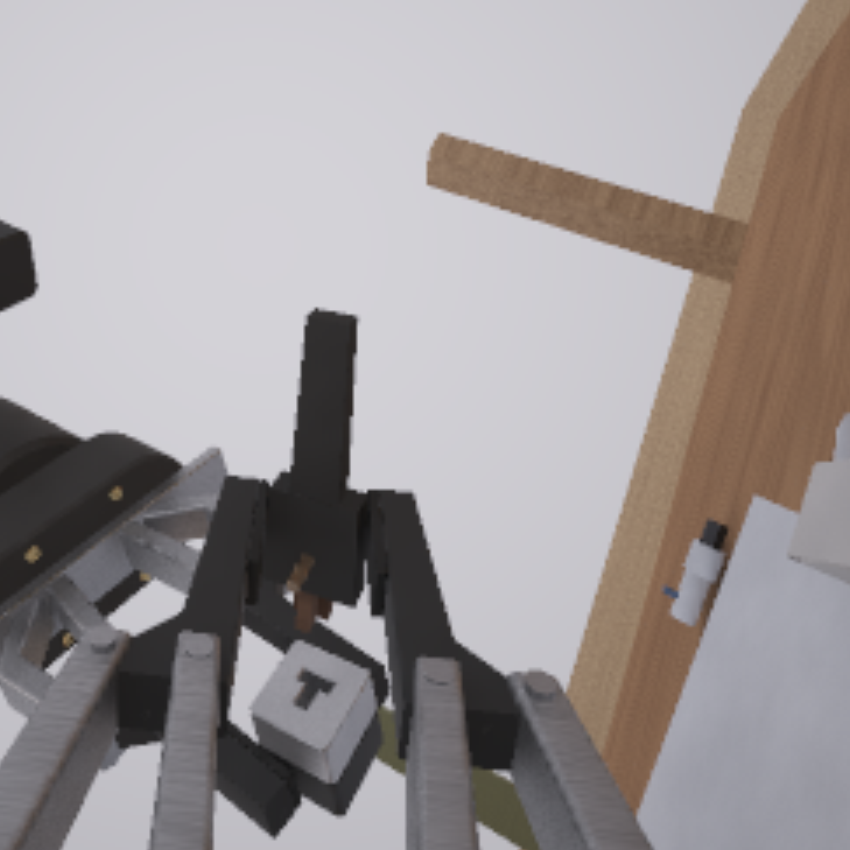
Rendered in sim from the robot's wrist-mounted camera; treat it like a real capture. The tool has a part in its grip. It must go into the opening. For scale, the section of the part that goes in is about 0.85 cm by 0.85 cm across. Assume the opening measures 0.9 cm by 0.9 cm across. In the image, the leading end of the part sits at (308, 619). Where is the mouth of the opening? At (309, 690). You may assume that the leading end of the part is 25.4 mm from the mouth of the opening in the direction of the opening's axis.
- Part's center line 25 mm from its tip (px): (316, 521)
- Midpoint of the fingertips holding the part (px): (317, 504)
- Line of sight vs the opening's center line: 39.1°
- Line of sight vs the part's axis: 49.5°
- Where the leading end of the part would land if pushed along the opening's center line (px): (327, 698)
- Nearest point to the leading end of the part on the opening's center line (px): (290, 611)

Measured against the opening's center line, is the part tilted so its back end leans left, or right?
Right

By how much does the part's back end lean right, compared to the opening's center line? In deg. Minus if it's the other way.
15.1

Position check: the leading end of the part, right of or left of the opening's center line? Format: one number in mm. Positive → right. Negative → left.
3.7

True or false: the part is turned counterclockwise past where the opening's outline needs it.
True

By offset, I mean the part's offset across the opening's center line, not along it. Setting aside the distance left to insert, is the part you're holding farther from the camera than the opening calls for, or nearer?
Nearer

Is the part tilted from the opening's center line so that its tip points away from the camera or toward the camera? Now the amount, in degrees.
4.4° toward

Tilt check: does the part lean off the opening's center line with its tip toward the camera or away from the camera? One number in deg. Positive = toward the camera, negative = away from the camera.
4.4
